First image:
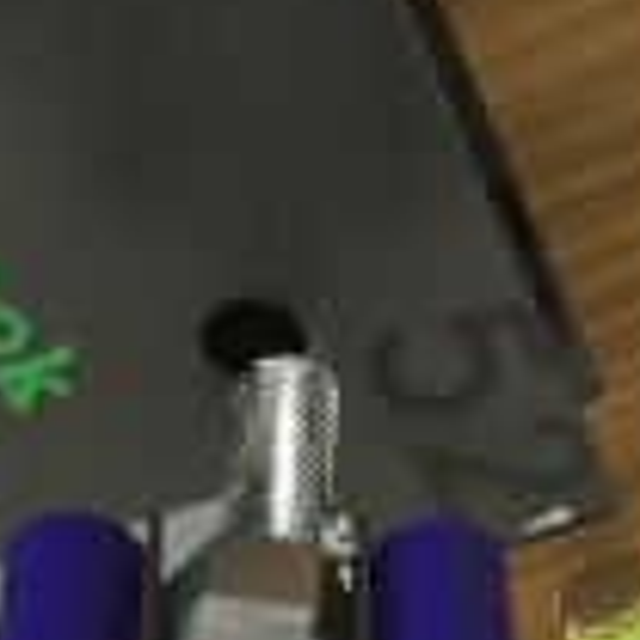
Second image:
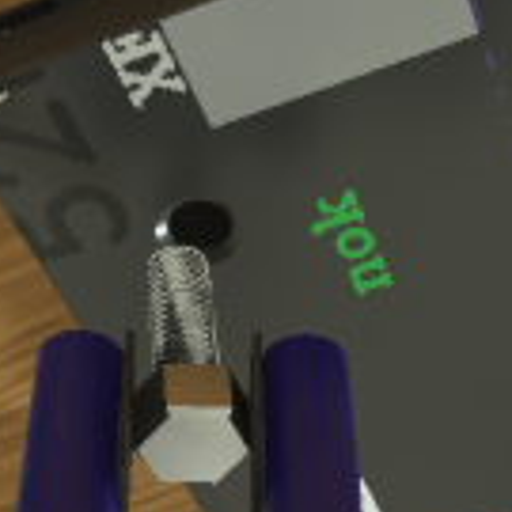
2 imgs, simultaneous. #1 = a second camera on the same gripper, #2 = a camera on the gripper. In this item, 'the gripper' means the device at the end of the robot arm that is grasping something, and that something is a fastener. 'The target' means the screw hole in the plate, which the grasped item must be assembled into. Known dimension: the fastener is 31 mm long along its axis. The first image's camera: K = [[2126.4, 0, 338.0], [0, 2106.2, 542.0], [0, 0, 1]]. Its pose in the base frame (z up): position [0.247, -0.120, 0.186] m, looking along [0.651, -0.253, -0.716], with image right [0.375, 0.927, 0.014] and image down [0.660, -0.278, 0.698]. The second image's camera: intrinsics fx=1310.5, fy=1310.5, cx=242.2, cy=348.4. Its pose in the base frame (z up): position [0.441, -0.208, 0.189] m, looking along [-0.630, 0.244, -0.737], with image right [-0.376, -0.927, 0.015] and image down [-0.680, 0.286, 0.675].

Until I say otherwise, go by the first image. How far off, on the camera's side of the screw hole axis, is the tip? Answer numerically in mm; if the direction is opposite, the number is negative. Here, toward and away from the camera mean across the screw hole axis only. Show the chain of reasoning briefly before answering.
The first image: tip at [289, 393], screw hole at [253, 349]
The second image: tip at [177, 266], screw hole at [200, 231]
Let g be the gap along the axis, d the offset away from the first image's camera, and s the offset to the right in the first image
s ≈ 2.9 mm
In the first image it looks 3.4 mm out along the axis: 0.63 g + 0.78 d - 0.01 s = 3.4
In the second image it looks 4.6 mm out along the axis: 0.61 g - 0.79 d = 4.6
Solving: g = 6.5 mm, d = -0.8 mm
Final answer: 0.8

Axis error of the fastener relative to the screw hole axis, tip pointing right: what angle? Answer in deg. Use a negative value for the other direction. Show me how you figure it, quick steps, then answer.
Tip at [289, 393]
20 mm back along its center line: [266, 565]
If it were straight, that would be at [288, 573]
The difference has a component of 22.4 px left
At about 14.05 px/mm, that's 22.4 / 14.05 = 1.6 mm
Its rear end leans asin(1.6 / 20) = 5° that way, so its tip points right
Final answer: 5
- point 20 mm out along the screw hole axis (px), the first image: [249, 519]
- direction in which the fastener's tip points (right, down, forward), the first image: [0.06, -0.67, 0.74]
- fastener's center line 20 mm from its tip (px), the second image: [187, 379]
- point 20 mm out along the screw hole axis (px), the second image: [198, 333]
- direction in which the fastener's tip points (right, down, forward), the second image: [-0.09, -0.70, 0.71]
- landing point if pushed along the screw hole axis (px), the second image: [178, 235]
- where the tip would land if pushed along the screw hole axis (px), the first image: [289, 342]
